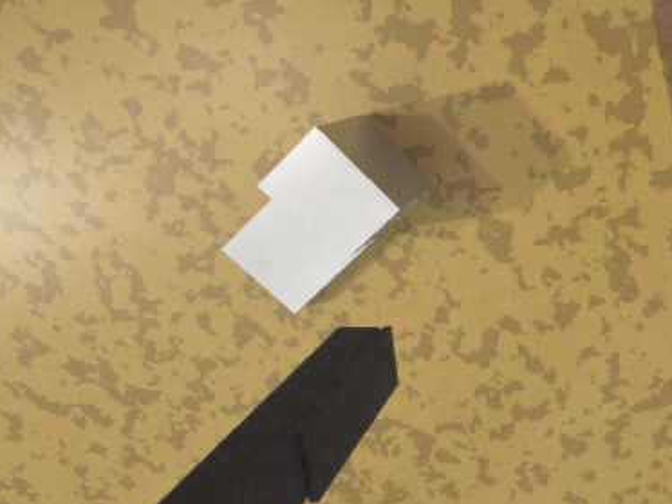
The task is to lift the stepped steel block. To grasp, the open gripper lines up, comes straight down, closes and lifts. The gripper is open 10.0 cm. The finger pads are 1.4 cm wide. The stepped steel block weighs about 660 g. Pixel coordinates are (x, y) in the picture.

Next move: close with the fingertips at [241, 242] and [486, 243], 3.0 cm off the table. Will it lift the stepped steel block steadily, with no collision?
No.
